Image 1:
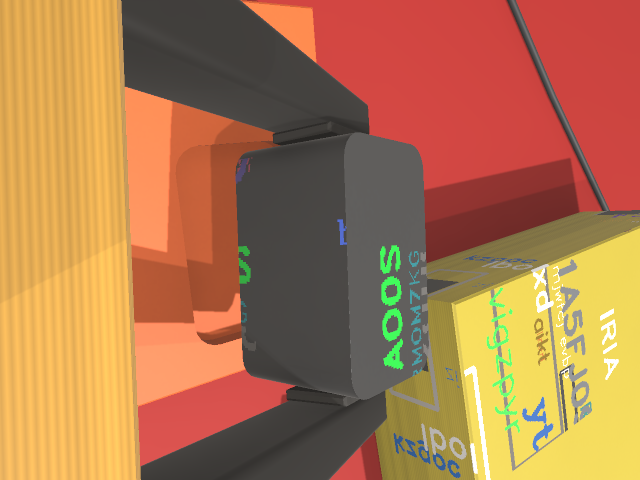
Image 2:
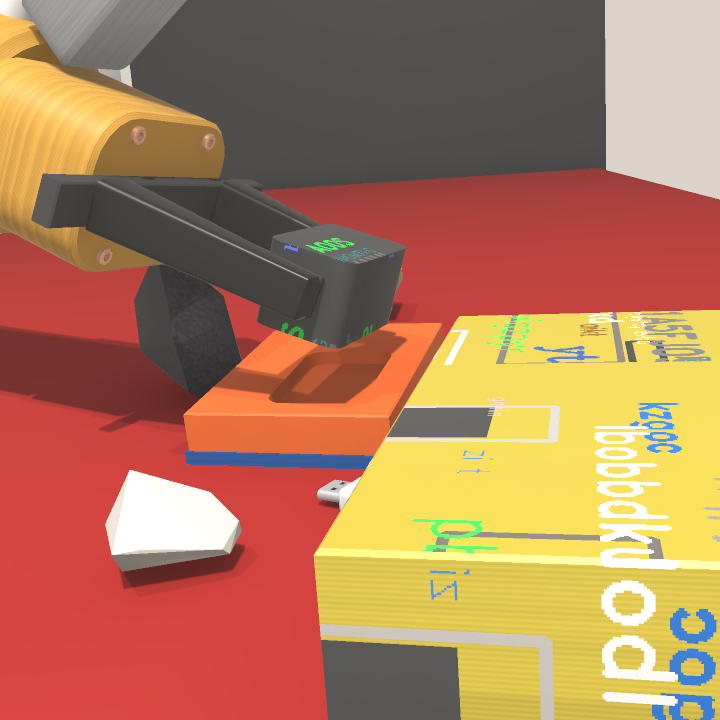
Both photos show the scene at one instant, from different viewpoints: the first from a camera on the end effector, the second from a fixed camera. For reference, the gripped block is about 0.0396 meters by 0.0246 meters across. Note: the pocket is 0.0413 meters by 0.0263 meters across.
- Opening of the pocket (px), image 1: [244, 241]
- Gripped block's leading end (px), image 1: [287, 261]
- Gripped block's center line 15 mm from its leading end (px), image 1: [353, 262]
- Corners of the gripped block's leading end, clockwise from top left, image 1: [234, 148], [323, 161], [330, 353], [243, 383]
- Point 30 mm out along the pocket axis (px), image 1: [329, 262]
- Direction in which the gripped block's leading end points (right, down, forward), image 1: [-0.78, 0.02, 0.62]
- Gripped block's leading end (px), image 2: [325, 321]
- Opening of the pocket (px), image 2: [332, 375]
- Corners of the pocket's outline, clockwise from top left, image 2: [310, 351], [394, 351], [359, 403], [263, 403]
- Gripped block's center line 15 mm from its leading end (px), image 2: [336, 268]
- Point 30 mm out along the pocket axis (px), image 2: [321, 270]
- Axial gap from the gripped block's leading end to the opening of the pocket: 0.016 m
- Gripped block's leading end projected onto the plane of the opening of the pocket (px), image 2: [331, 377]
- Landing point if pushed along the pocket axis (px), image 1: [246, 250]

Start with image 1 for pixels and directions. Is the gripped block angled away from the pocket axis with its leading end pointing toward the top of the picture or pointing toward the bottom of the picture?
Down

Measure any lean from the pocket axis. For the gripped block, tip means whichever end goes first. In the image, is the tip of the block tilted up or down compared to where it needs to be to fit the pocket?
down

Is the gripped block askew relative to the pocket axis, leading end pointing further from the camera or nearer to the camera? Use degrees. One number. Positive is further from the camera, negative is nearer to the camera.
-15

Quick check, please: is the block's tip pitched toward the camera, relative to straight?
Yes

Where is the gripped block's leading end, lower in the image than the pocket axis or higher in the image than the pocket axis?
Lower

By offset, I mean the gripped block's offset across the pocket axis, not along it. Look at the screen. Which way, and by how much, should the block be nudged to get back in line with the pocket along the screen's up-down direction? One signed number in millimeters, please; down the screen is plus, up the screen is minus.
-2 mm

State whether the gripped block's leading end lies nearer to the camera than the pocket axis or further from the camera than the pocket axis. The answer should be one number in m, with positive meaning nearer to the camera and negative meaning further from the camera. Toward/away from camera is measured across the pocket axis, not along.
-0.001

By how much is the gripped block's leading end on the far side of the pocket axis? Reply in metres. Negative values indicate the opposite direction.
0.001

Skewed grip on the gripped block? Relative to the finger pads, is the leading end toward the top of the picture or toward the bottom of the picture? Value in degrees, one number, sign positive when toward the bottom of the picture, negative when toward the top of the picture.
-3

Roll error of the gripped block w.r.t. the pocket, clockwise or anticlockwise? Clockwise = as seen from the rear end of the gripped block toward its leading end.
Clockwise

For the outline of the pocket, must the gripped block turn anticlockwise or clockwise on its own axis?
Anticlockwise

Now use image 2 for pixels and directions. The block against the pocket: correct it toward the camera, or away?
away

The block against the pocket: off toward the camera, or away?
toward the camera
